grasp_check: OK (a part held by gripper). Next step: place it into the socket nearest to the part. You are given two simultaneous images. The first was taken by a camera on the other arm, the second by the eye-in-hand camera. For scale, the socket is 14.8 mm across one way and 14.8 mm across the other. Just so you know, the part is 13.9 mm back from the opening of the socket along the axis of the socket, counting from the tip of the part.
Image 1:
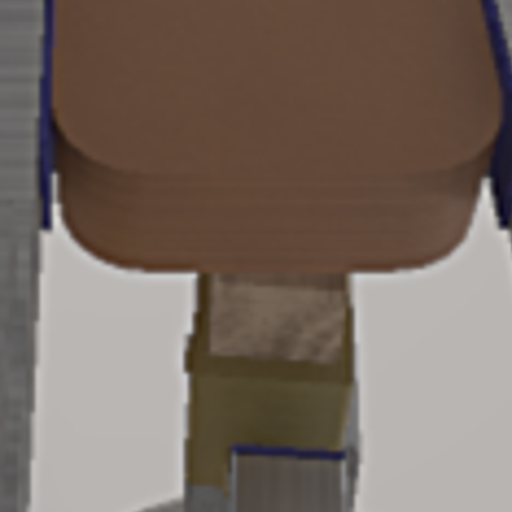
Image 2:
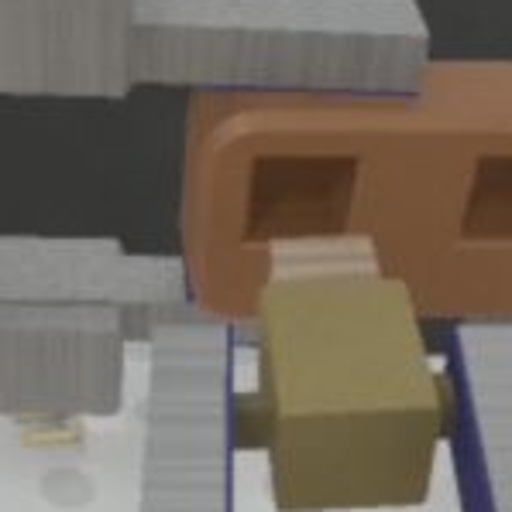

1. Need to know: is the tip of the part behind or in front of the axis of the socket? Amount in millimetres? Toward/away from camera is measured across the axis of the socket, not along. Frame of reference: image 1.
0.4 mm in front
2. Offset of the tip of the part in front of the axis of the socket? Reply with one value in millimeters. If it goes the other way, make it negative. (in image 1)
+0.4
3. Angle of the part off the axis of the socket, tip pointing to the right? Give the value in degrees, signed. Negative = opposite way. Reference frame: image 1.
0
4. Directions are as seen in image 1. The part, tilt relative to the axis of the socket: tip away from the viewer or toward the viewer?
Away
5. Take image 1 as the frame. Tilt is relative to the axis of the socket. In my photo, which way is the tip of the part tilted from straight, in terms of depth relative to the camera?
Away from the camera
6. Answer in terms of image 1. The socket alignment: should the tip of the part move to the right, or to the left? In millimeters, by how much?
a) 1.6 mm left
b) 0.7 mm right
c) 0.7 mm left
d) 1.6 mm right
d
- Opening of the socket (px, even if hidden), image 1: (309, 148)
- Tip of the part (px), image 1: (281, 235)
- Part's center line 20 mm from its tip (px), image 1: (268, 349)
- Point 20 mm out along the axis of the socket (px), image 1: (293, 268)
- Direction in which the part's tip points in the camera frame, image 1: [0.00, -0.73, -0.68]
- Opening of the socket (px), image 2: (301, 203)
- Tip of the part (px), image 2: (316, 274)
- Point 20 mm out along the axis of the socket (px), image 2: (327, 294)
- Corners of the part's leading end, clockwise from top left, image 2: (271, 239), (366, 235), (359, 306), (269, 311)
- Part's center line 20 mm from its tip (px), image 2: (338, 377)
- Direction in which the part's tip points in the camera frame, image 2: [-0.08, -0.68, 0.73]
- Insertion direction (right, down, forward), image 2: [-0.13, -0.68, 0.72]
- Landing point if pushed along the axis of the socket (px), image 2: (299, 212)
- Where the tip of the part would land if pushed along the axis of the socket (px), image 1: (292, 149)
